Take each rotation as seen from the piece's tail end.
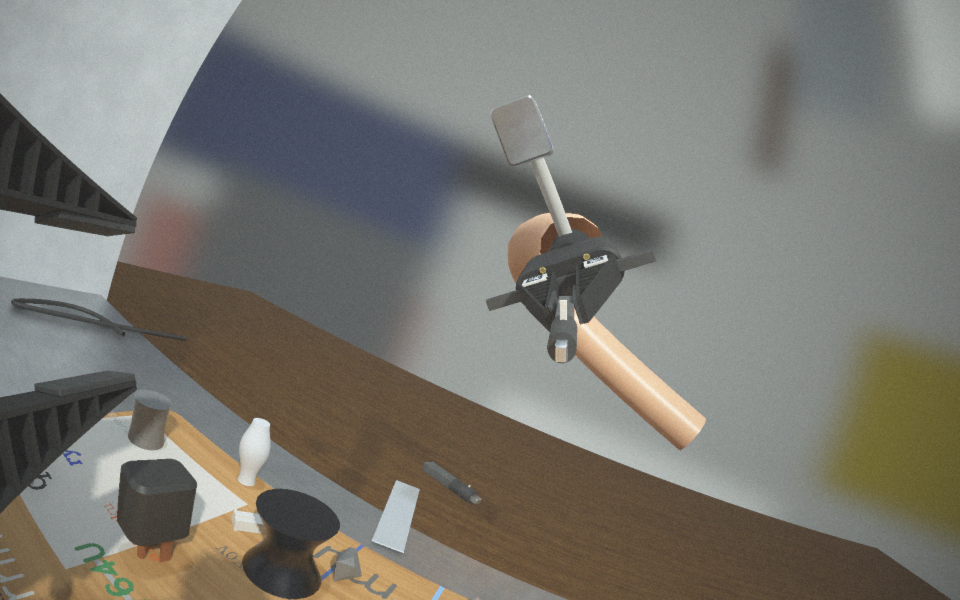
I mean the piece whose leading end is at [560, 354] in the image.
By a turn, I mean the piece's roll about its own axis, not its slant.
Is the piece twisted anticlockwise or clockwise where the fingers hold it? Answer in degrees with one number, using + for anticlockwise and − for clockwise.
16.8

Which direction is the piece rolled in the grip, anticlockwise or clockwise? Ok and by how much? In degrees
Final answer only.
16.8° anticlockwise

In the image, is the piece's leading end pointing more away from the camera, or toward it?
Toward
